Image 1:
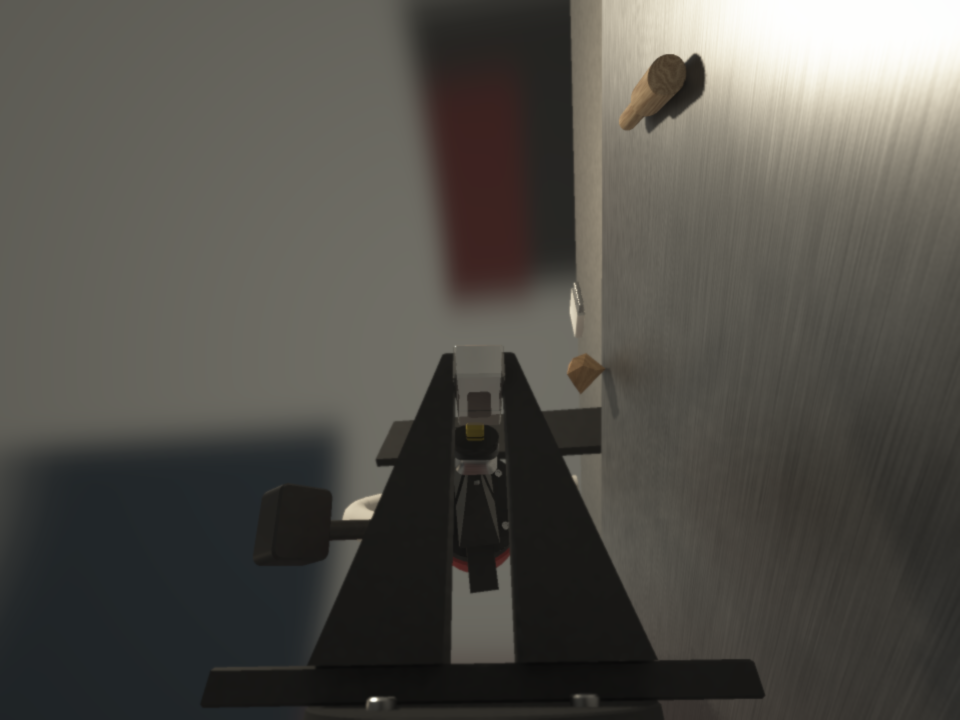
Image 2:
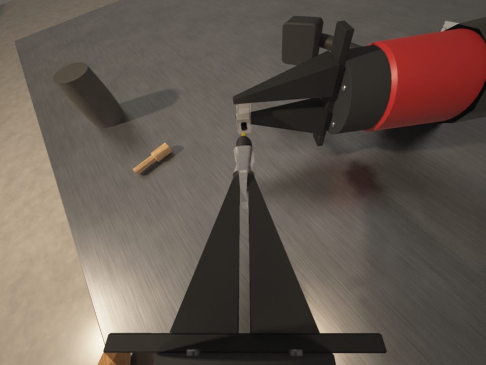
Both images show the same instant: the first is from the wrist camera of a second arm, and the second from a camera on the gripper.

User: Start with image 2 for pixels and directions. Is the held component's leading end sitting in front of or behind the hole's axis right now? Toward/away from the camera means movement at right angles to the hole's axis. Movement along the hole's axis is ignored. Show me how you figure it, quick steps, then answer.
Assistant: Image 2: leading end at (244, 135), hole at (244, 126)
Image 1: leading end at (474, 425), hole at (479, 411)
Let g be the gap along the axis, d the offset away from image 2's camera, and s the offset to the right in image 2
s ≈ 0.1 mm
In image 2 it looks 6.8 mm out along the axis: 0.62 g + 0.78 d = 6.8
In image 1 it looks -1.8 mm across the axis (right is positive): 0.99 d + 0.1 s = -1.8
Solving: g = 13.3 mm, d = -1.8 mm
Answer: In front
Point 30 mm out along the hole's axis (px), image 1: (479, 440)
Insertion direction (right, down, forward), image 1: [0.00, -0.53, -0.85]
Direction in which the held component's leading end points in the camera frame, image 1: [0.00, -0.52, -0.85]
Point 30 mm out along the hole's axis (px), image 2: (244, 152)
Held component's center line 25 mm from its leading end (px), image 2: (244, 159)
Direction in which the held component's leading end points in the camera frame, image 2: [0.00, -0.81, 0.59]
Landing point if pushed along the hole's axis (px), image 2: (244, 124)
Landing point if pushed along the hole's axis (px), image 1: (474, 412)
